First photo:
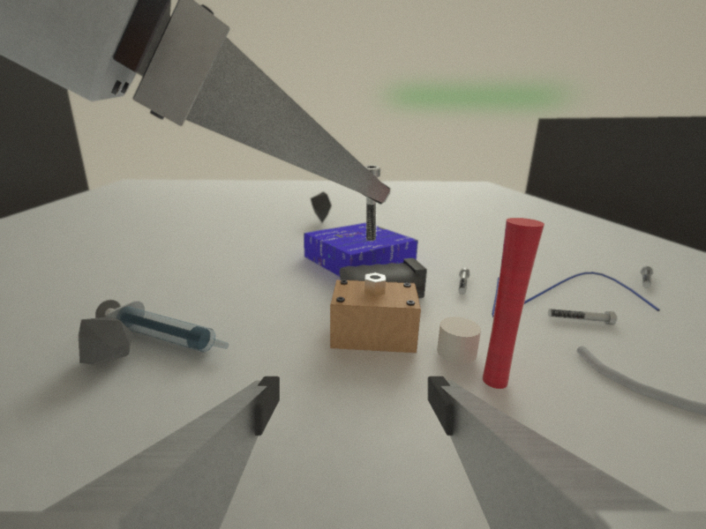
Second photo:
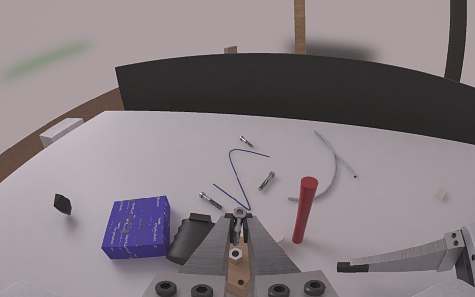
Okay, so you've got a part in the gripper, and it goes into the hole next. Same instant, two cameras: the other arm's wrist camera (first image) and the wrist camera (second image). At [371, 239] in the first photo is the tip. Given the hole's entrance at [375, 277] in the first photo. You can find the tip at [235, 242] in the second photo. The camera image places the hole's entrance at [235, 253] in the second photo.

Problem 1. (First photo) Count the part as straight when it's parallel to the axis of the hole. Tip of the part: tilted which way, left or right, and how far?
2° to the right
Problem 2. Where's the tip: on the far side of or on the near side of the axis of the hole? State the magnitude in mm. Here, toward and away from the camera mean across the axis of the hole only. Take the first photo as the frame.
Near side, 4 mm
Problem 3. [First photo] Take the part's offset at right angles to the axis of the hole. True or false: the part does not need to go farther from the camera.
False
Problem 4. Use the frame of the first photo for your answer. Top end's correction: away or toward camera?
away
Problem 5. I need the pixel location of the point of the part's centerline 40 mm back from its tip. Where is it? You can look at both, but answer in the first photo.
[371, 171]
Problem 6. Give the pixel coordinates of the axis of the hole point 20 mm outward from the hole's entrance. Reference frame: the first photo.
[376, 246]
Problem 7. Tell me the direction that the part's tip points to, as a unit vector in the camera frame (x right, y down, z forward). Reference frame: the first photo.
[0.02, 0.87, 0.50]
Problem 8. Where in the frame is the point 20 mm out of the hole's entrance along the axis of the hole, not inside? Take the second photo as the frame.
[233, 241]
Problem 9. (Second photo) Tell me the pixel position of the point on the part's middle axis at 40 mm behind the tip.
[239, 214]
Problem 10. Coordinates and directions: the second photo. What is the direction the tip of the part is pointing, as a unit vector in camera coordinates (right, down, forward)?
[-0.08, 0.80, 0.60]
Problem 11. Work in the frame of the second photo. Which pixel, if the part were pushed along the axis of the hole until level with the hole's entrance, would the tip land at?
[237, 258]
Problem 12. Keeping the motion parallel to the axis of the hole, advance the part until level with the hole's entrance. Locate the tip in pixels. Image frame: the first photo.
[369, 279]
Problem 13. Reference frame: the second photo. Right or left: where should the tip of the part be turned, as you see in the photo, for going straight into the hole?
right
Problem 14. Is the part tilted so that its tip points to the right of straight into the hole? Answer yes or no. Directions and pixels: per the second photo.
no
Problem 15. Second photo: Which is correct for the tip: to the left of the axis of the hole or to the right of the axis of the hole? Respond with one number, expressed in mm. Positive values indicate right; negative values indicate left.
1
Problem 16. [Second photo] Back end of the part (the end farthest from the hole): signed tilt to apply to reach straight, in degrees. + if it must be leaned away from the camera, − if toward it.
7°
